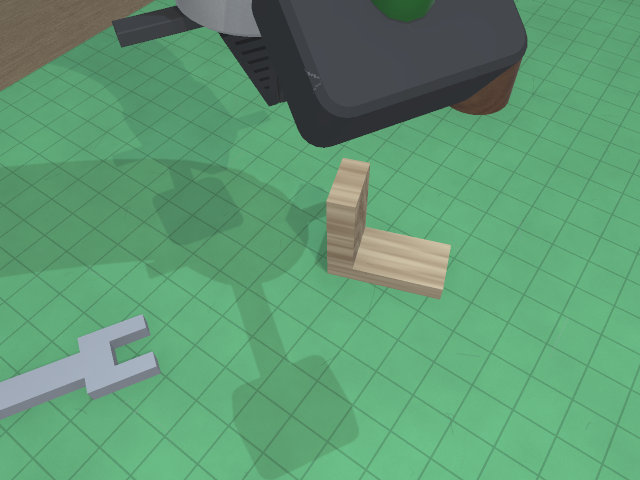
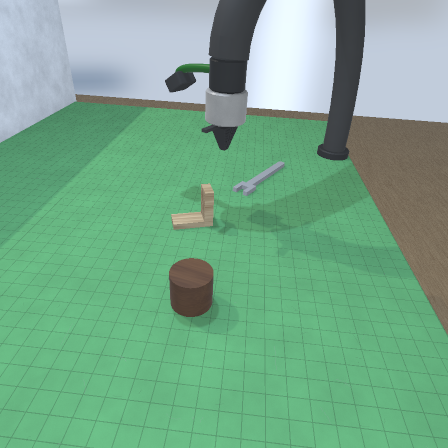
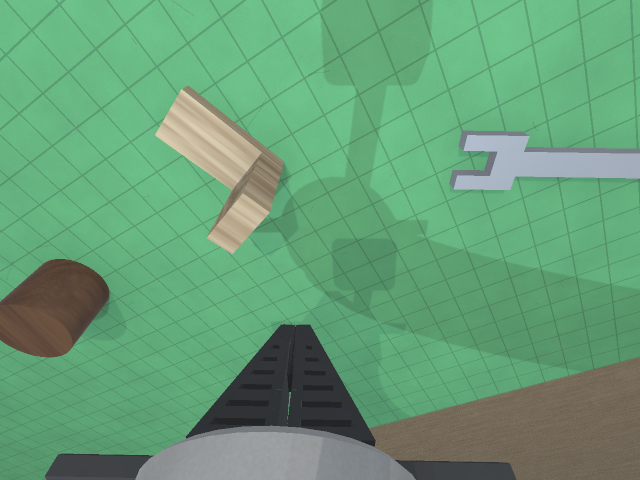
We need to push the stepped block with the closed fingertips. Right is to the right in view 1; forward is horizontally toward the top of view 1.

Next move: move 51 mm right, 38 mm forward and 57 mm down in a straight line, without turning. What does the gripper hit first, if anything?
Nothing
